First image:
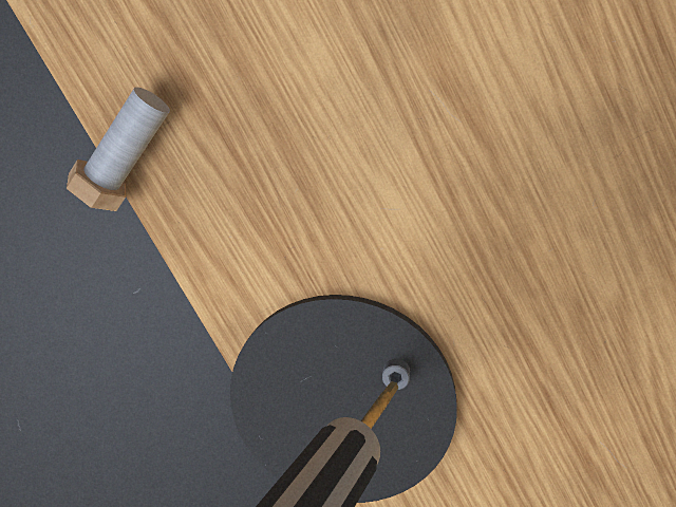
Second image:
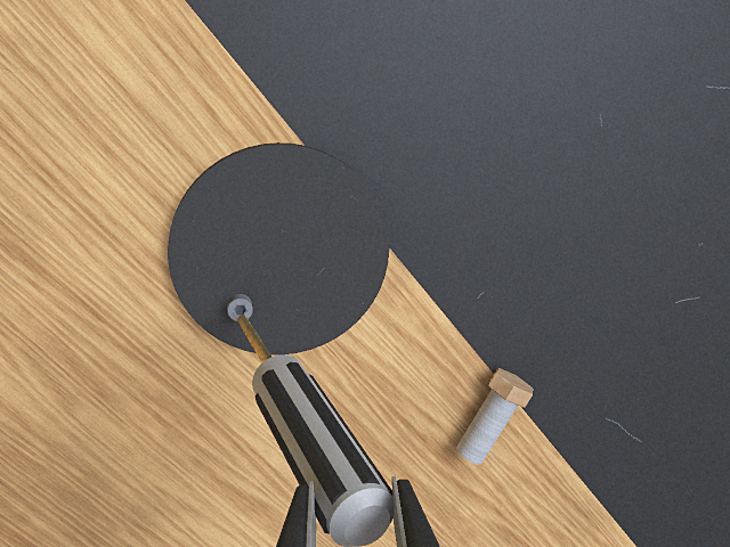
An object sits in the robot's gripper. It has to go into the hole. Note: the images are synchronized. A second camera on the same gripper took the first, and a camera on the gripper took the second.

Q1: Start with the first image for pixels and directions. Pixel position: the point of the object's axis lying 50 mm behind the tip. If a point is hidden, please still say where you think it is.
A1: [349, 448]
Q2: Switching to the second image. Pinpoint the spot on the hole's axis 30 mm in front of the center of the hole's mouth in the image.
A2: [242, 341]
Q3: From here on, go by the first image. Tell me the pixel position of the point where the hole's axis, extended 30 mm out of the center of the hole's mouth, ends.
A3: [389, 420]
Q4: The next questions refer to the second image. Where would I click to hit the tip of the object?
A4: [241, 318]
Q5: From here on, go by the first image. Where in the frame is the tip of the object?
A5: [393, 386]
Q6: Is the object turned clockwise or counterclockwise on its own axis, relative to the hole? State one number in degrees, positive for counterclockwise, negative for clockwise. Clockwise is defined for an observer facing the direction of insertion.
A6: 10
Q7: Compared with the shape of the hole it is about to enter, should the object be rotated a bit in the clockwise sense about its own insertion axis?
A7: Yes
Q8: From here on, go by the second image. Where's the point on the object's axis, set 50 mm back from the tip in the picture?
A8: [279, 380]
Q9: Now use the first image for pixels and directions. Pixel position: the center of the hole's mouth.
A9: [395, 378]
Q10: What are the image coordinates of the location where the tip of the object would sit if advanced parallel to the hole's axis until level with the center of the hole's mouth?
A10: [394, 376]
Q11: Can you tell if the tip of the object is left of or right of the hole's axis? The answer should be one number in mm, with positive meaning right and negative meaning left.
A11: -0.4
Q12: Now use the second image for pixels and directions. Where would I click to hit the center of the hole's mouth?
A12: [240, 310]
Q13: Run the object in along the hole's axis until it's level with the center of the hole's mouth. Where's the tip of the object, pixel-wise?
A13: [241, 311]
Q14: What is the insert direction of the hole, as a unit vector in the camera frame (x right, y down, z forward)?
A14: [-0.20, -0.33, 0.92]
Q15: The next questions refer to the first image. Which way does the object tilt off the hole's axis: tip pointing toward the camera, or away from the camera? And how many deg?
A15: Away, 5 degrees
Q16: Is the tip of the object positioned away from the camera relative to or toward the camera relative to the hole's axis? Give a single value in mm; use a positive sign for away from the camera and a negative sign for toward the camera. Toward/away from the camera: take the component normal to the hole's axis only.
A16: -0.6
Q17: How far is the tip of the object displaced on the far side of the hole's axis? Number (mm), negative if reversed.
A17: -0.6
